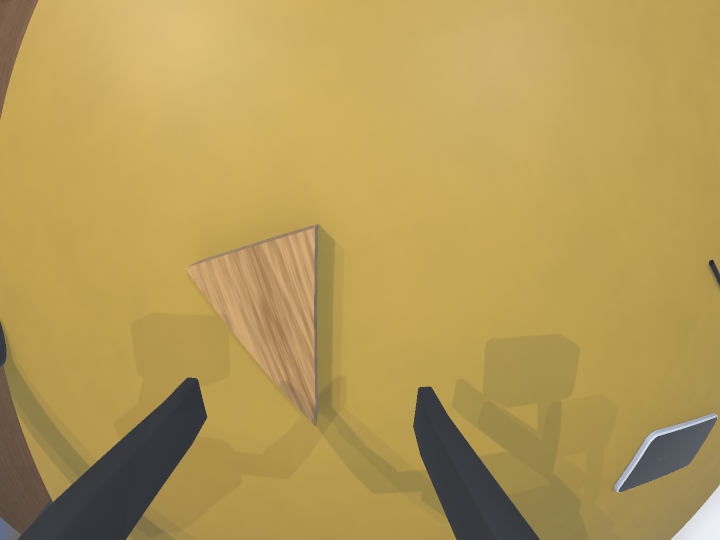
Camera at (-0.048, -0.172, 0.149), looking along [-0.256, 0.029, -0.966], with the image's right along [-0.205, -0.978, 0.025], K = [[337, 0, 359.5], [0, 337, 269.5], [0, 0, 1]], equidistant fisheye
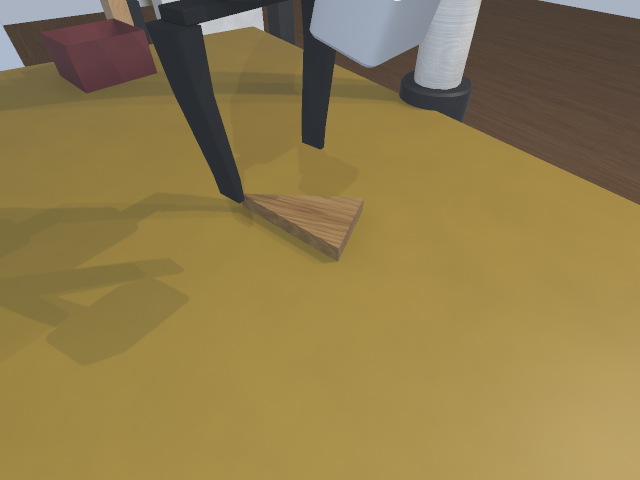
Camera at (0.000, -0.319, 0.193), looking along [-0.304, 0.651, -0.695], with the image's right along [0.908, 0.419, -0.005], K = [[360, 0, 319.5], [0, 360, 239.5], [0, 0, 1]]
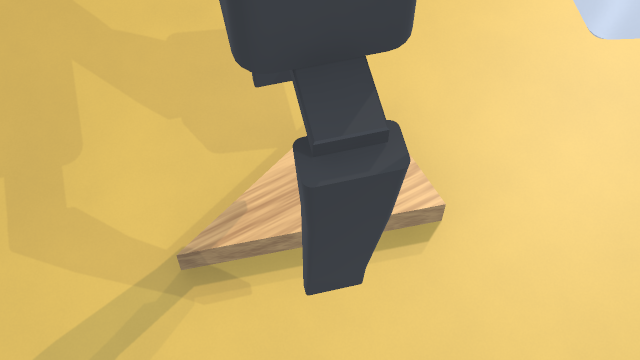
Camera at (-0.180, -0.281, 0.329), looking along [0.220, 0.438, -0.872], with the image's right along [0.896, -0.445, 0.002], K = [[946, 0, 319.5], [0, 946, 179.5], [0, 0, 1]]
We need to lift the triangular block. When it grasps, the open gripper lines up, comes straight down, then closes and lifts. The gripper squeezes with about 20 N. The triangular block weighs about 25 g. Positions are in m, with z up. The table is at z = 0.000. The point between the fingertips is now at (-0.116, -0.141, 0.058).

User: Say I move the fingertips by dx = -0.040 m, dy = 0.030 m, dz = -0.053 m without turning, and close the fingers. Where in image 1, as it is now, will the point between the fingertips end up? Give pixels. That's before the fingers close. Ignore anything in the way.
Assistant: (284, 412)

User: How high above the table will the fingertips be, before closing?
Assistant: 0.006 m

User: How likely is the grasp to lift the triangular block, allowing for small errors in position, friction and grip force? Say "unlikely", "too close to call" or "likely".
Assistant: likely
